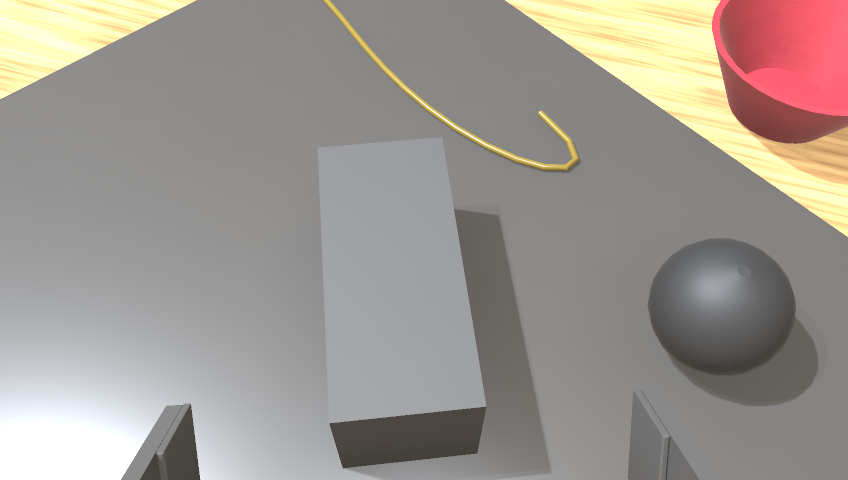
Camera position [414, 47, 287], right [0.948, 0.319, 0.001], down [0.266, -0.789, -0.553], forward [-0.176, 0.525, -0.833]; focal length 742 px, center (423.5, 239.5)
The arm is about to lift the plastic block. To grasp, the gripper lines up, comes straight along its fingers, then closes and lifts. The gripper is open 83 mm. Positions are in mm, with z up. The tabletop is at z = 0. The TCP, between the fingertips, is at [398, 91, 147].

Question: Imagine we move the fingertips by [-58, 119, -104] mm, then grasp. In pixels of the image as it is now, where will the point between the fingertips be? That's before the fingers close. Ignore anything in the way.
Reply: [378, 207]

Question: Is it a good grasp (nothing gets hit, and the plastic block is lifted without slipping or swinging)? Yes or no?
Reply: Yes
